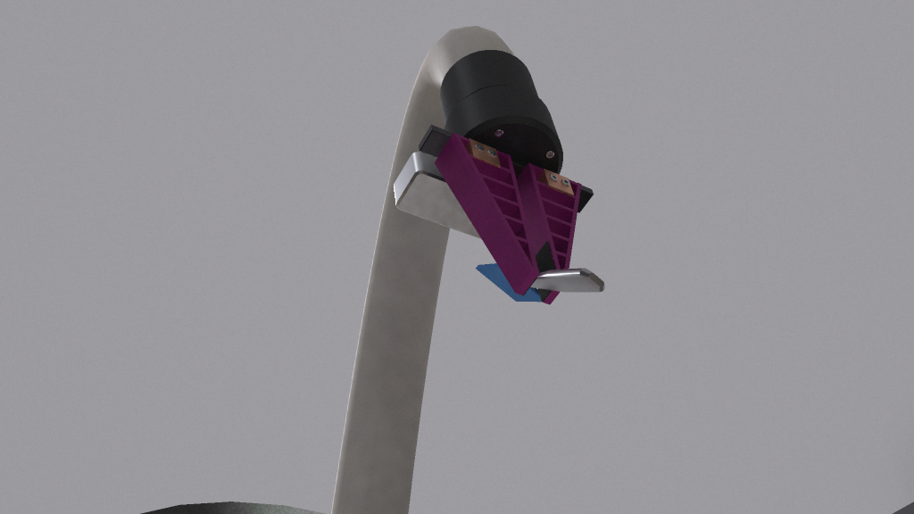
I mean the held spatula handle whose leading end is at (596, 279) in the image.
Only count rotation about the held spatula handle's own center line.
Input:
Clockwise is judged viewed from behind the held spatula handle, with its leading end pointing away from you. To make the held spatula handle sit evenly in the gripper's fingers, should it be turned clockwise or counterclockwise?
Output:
Clockwise

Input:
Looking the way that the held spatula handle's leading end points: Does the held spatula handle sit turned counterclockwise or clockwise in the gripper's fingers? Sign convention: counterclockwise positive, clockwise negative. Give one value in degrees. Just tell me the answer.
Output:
20

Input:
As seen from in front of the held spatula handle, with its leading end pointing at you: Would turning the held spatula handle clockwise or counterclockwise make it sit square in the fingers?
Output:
Counterclockwise
